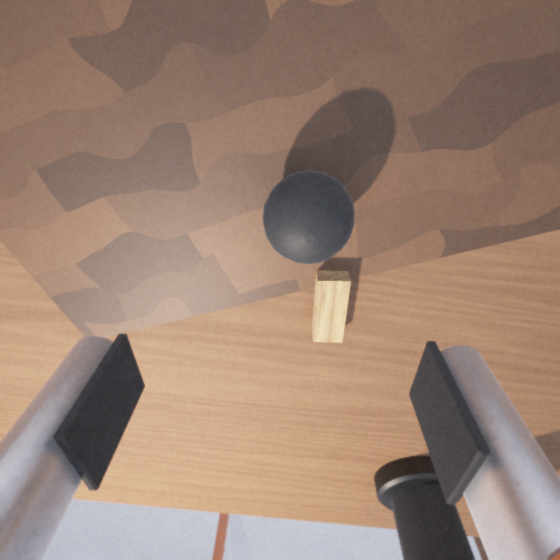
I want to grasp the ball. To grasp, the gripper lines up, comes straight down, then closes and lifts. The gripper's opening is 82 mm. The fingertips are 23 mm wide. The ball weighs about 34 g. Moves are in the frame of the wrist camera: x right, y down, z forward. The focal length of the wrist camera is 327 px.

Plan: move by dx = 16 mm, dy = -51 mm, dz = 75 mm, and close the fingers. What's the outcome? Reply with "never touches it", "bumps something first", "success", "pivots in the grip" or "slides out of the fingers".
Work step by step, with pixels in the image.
Open fingertips: [229, 227] and [386, 230]
Their height above the table: 28 mm
Way in: clear.
The fingers overlap it by 20 mm from their tips.
Width at the pads: 46 mm
Once gripped, the pads press on it about 10° from head-on.
Weight: about 34 g
Center of mass: [308, 218], 4 mm horizontally from the middle of where it's gripped
The pads can hold that.
Answer: success
